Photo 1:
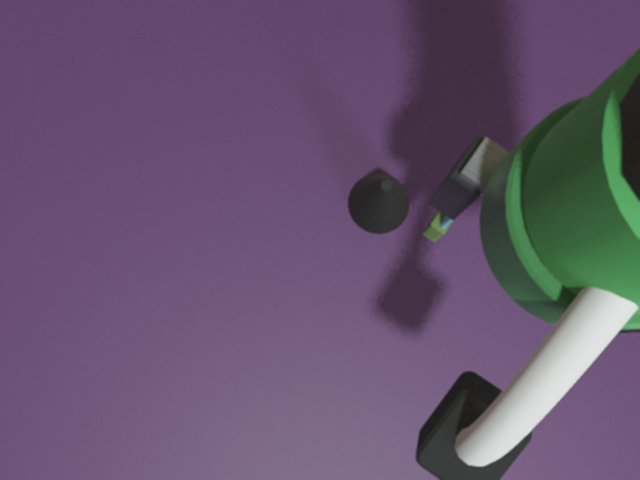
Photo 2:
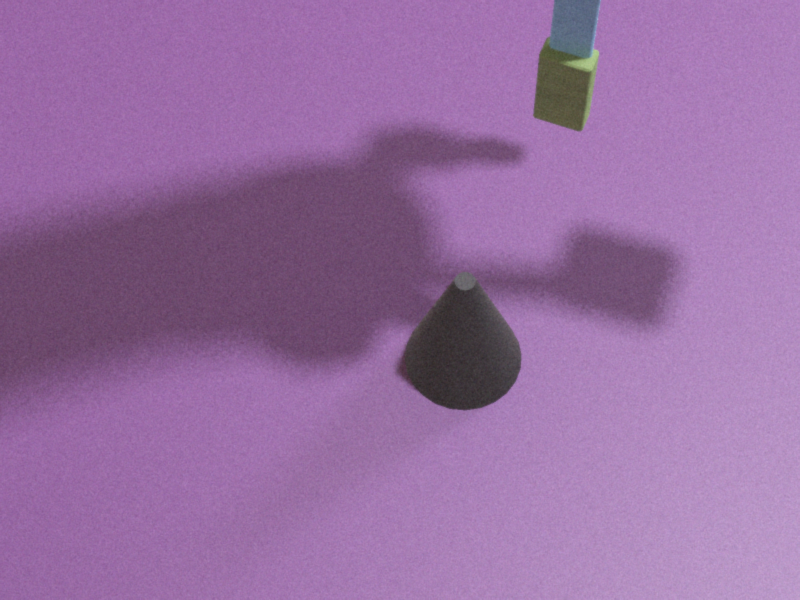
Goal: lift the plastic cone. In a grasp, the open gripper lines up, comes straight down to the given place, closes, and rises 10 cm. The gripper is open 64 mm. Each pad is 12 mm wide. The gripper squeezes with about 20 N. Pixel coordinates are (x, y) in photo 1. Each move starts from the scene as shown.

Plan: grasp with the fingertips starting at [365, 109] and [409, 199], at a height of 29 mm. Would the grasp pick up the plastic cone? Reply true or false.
false

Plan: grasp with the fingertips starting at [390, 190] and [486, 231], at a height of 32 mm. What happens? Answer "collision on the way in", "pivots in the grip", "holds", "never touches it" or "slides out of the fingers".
collision on the way in

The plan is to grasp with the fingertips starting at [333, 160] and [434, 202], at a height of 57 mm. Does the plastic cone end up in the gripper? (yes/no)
no

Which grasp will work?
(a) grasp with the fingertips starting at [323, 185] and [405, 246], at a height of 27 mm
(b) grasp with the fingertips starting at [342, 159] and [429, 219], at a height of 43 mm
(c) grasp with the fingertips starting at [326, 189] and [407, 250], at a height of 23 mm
(b)

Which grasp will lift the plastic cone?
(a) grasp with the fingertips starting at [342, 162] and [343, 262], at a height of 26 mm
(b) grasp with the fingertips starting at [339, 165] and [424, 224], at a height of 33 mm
(b)
